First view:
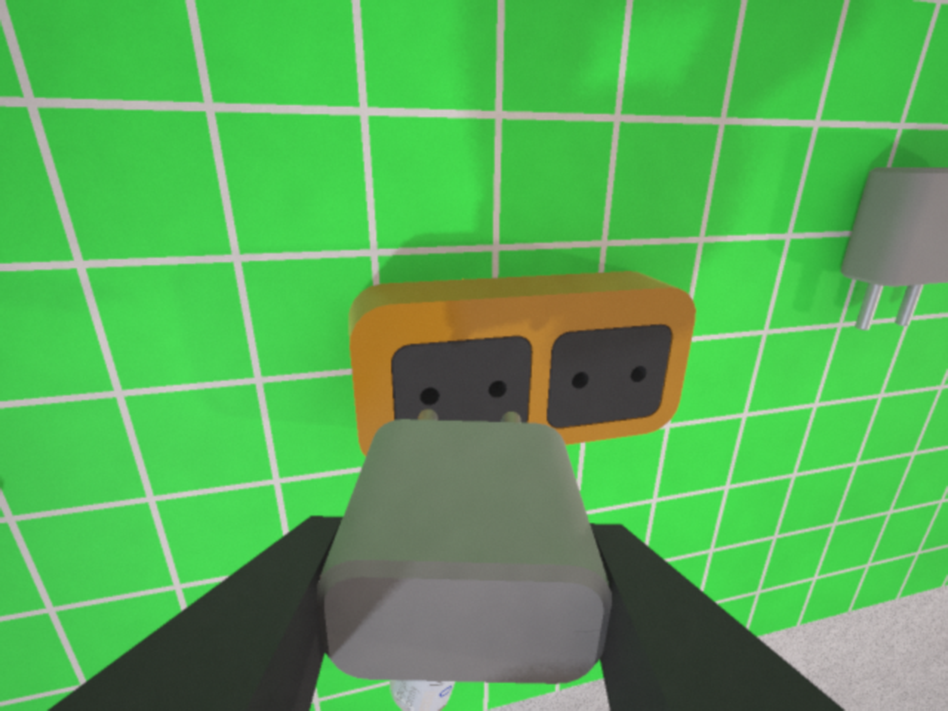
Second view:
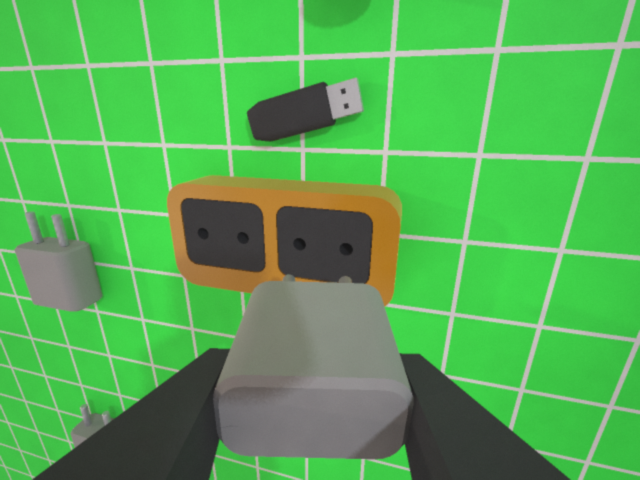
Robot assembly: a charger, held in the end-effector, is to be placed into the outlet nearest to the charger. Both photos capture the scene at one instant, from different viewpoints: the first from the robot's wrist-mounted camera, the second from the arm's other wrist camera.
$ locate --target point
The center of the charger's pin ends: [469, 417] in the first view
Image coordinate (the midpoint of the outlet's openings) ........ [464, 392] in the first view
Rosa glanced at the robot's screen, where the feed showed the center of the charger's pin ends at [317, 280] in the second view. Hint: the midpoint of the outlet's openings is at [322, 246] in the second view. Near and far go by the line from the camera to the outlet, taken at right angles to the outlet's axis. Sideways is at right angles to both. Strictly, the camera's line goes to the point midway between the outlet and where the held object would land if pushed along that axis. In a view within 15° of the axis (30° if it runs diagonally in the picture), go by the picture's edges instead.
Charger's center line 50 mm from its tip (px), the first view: [464, 601]
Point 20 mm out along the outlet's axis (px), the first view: [483, 430]
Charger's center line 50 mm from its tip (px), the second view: [313, 403]
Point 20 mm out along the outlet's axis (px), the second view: [307, 267]
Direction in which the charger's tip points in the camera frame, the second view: [0.00, -0.36, 0.93]
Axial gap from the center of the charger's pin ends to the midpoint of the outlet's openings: 20.3 mm
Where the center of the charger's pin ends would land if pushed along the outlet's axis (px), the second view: [330, 257]
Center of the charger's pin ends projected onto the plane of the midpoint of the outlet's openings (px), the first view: [451, 380]
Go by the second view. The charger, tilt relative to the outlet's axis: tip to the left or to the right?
Left
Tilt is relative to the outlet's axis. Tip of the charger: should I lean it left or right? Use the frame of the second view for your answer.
Right.
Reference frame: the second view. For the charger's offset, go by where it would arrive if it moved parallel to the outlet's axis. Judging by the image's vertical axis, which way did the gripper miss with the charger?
Down
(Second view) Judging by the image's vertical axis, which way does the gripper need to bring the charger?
Up
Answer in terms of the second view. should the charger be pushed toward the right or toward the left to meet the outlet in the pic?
toward the left
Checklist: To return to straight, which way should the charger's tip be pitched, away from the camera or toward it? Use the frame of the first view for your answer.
The tip should be pitched 7° toward the camera.
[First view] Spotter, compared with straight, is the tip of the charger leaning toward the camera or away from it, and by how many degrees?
Away from the camera, 7°
